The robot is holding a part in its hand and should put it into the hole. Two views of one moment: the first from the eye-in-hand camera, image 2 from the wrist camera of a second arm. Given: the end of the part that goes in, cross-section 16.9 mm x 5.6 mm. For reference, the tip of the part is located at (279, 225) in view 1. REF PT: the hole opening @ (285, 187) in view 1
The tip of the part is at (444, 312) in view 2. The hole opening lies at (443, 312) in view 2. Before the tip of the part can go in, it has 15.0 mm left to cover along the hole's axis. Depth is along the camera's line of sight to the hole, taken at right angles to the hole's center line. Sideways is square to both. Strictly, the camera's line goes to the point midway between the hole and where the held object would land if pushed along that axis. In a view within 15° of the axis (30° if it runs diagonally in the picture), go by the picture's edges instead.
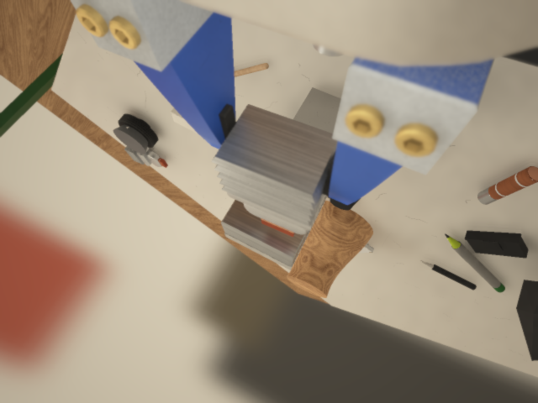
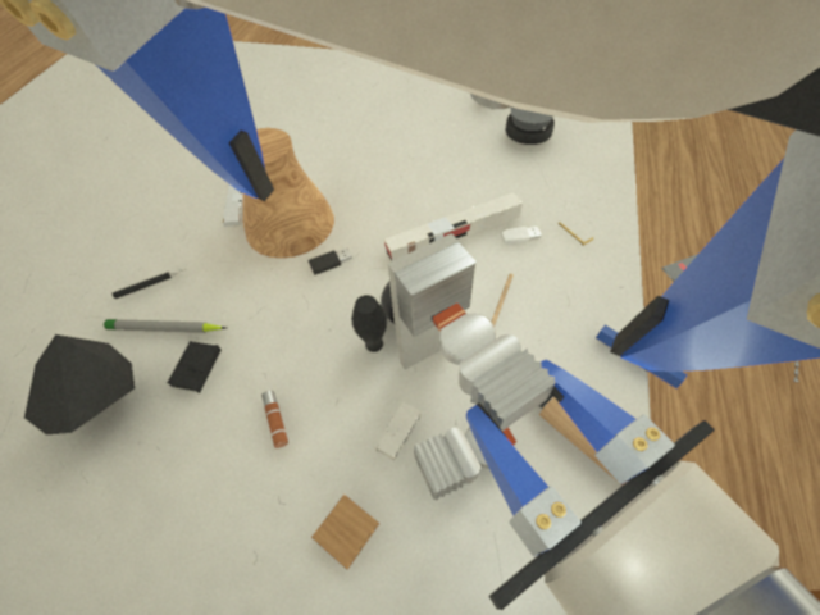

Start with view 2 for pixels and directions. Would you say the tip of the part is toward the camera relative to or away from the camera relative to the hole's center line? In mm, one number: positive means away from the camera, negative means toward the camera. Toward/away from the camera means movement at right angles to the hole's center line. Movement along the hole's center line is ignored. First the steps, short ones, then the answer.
View 2: tip at (444, 312), hole at (443, 312)
View 1: tip at (279, 225), hole at (285, 187)
Let g be the gap along the axis, d the offset away from view 2's camera, and s the offset to the right in view 2
s ≈ 0.9 mm
In view 2 it looks 0.5 mm out along the axis: 0.89 g + 0.46 d = 0.5
In view 1 it looks -18.8 mm out along the axis: 0.43 g + 0.9 d = -18.8
Solving: g = 15.1 mm, d = -28.1 mm
So: -28.1
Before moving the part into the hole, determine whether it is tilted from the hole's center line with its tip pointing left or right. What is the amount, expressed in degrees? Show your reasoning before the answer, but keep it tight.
Tip at (444, 312)
50 mm back along its center line: (502, 380)
If it were straight, that would be at (498, 382)
The difference has a component of 4.0 px right
At about 1.98 px/mm, that's 4.0 / 1.98 = 2.0 mm
Its rear end leans asin(2.0 / 50) = 2° that way, so its tip points left
So: 2 degrees left
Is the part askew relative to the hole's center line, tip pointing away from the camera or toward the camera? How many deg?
2 degrees toward
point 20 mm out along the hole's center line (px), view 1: (287, 171)
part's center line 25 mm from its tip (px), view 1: (279, 204)
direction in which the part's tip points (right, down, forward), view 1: [0.04, 0.42, 0.91]
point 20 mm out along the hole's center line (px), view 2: (460, 335)
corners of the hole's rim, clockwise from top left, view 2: (431, 316), (455, 303), (454, 309), (431, 321)
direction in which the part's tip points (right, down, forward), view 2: [-0.54, -0.69, 0.48]
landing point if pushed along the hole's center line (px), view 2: (430, 294)
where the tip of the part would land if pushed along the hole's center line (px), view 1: (278, 234)
